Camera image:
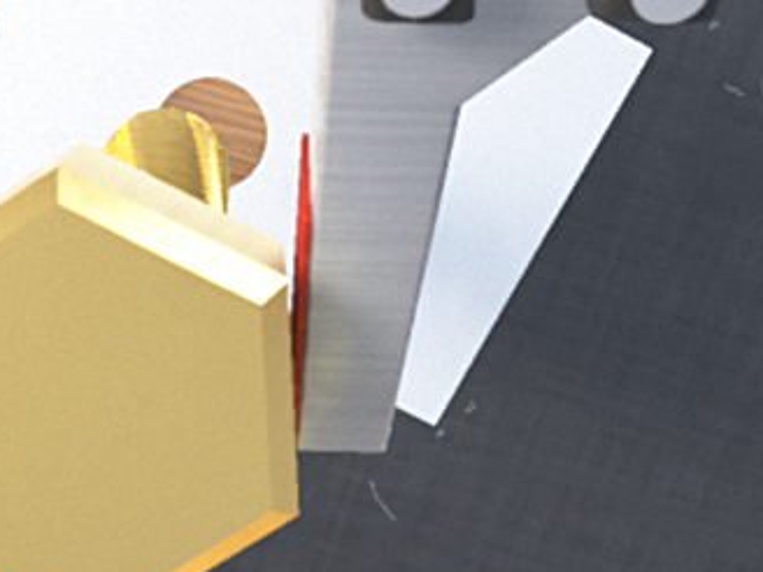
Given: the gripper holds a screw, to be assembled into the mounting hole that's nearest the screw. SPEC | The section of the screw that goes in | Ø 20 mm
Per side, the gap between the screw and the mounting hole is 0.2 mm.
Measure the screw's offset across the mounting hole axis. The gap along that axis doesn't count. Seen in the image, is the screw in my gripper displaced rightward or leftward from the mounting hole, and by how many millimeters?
Leftward, 6.0 mm
